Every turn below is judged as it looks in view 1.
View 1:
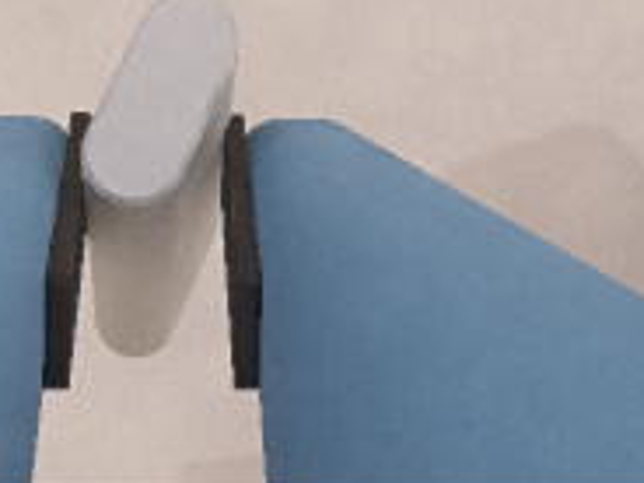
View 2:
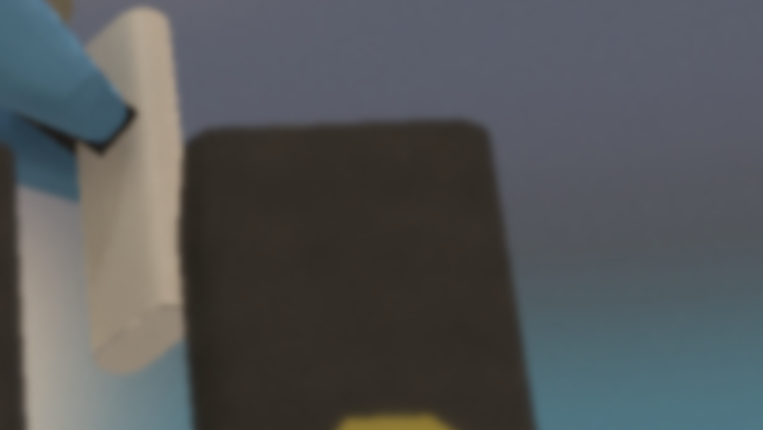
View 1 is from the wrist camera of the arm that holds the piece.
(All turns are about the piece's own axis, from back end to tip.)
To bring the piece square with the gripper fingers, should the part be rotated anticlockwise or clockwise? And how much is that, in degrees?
anticlockwise, 23.6°
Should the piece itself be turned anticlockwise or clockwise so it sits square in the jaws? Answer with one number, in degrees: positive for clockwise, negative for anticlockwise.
-23.6
